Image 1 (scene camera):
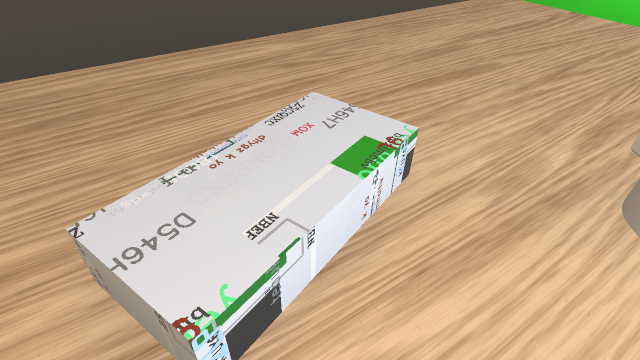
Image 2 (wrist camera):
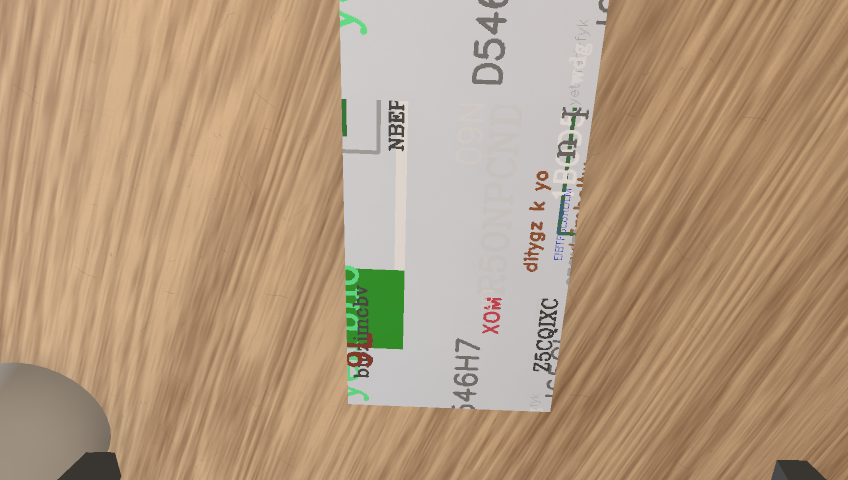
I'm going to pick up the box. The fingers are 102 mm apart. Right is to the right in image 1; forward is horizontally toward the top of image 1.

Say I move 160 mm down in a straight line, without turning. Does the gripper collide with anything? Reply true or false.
false
